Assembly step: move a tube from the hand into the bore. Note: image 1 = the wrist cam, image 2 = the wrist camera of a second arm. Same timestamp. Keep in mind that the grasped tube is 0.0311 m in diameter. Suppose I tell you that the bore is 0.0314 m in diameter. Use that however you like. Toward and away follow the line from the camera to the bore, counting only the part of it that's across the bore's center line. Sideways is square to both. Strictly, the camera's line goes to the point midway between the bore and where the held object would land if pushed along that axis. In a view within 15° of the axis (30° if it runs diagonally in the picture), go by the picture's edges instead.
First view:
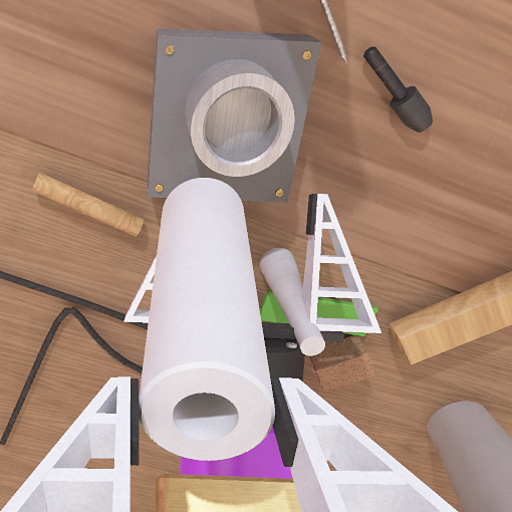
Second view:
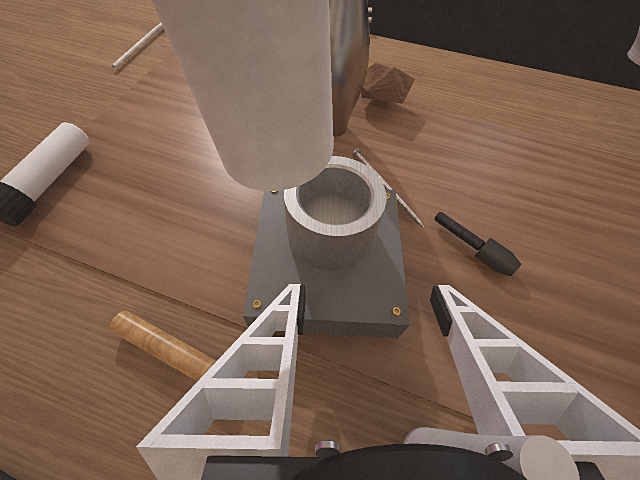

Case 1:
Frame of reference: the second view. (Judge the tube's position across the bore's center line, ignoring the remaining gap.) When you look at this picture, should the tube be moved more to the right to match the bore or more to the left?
right
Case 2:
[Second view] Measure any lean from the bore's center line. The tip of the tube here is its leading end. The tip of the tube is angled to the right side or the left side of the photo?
It is angled to the right side.
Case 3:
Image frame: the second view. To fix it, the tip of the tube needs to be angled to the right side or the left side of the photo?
It needs to be angled to the left side.
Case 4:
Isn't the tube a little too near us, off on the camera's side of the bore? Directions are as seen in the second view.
Yes
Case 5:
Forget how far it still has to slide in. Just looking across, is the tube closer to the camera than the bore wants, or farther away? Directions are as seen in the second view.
closer
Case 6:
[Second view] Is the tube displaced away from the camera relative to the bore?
No
